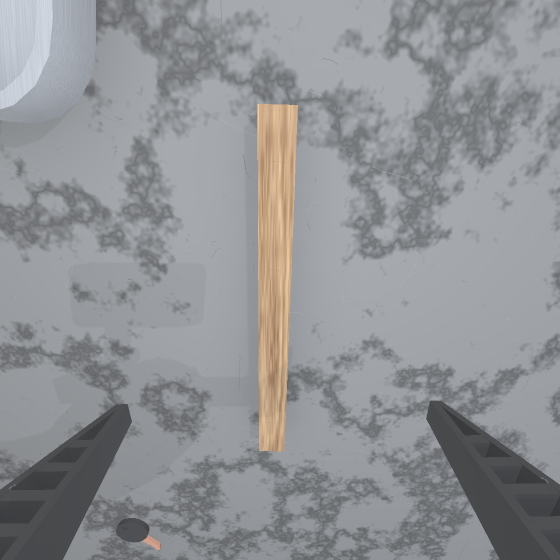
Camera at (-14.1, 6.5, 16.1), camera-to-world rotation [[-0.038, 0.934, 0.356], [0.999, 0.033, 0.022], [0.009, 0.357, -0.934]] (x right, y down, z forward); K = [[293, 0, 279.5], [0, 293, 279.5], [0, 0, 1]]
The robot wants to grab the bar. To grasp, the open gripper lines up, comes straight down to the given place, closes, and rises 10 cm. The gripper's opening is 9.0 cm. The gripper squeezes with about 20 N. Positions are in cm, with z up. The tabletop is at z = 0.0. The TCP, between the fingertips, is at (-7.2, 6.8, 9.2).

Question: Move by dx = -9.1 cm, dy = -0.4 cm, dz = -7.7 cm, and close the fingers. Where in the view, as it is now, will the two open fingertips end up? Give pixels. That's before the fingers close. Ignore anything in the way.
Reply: (173, 113) and (378, 112)

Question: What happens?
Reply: It's held firmly, and lifts cleanly.

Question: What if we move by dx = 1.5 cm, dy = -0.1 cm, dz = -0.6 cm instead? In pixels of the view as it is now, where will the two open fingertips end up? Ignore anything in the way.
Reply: (140, 434) and (406, 431)

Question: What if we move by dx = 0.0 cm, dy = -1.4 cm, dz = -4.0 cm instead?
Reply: (140, 339) and (350, 337)

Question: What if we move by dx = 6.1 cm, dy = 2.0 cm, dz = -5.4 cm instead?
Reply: (229, 422) and (393, 420)

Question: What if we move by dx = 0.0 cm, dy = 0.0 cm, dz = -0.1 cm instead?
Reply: (131, 410) and (426, 406)

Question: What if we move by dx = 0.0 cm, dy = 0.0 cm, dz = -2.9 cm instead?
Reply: (164, 354) and (392, 352)

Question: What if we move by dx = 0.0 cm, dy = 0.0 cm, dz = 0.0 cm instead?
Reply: (129, 413) and (427, 410)

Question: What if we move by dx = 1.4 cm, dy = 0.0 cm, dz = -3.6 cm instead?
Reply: (173, 373) and (381, 371)
